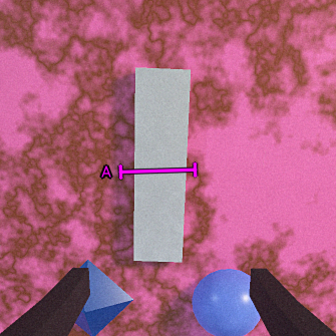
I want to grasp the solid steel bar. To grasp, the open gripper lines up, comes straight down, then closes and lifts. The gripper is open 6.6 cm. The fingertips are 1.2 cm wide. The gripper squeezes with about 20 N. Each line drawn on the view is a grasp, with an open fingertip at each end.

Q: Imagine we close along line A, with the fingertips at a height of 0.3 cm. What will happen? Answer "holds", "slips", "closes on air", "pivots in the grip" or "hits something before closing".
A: holds
